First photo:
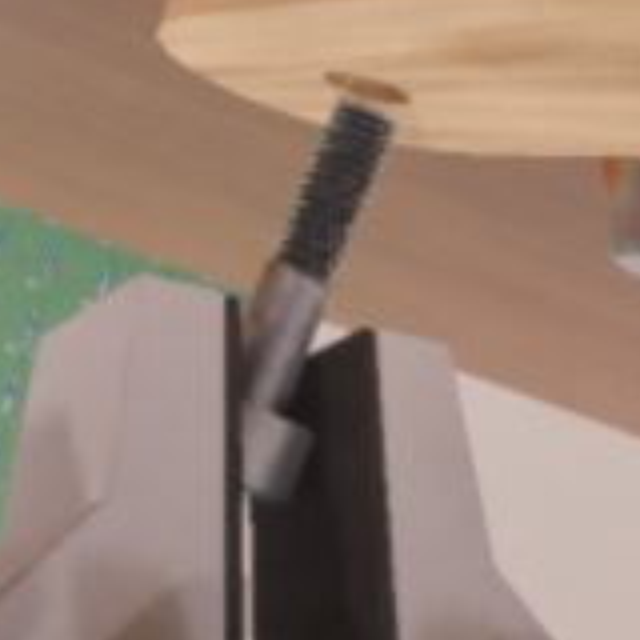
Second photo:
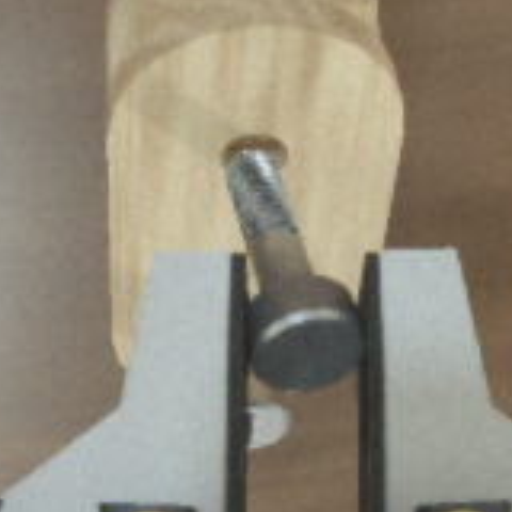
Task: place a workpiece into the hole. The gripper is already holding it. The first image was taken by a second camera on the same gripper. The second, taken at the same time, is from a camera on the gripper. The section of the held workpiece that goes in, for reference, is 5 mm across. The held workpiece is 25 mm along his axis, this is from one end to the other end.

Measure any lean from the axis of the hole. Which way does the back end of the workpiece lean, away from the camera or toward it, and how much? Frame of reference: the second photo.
Toward the camera, 8 degrees.

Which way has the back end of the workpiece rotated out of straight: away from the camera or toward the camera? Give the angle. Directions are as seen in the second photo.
Toward the camera, 8°
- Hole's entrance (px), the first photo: (367, 88)
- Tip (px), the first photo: (368, 111)
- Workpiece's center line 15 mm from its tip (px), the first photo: (281, 321)
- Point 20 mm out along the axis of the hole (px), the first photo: (297, 389)
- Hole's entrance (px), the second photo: (254, 157)
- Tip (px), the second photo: (250, 169)
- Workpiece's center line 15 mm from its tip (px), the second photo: (284, 274)
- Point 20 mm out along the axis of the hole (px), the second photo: (275, 325)
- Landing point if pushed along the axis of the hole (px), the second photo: (248, 158)
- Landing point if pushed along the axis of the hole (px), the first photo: (373, 90)

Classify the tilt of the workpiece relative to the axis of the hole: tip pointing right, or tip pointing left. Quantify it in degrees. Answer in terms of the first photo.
Right, 10°

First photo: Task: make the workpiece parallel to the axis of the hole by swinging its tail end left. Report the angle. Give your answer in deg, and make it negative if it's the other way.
-10

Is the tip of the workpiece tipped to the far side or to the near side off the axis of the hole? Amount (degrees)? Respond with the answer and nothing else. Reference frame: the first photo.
Near side, 4°

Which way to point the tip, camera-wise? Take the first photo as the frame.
Away from the camera.
